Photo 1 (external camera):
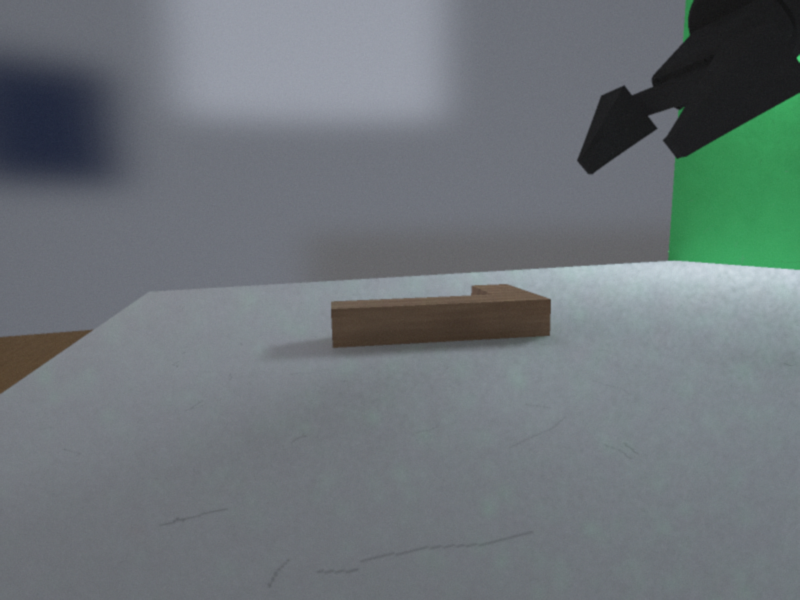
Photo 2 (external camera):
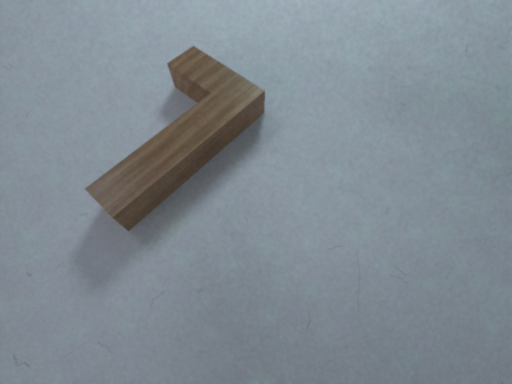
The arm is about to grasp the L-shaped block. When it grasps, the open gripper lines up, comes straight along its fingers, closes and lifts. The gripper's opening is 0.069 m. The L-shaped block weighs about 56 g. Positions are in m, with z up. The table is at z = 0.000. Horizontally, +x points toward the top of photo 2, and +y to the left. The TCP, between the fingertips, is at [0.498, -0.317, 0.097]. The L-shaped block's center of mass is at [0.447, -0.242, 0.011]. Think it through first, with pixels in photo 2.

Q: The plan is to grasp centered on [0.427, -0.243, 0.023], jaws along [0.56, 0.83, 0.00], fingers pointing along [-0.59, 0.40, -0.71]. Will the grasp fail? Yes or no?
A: Open fingertips: [144, 114] and [232, 166]
Their height above the table: 0.023 m
Way in: clear.
The fingers overlap it by 0.004 m from their tips.
Width at the pads: 0.025 m
Once gripped, the pads press on it about 5° from head-on.
Weight: about 56 g
Center of mass: [192, 126]
The pads can hold that.
Answer: No
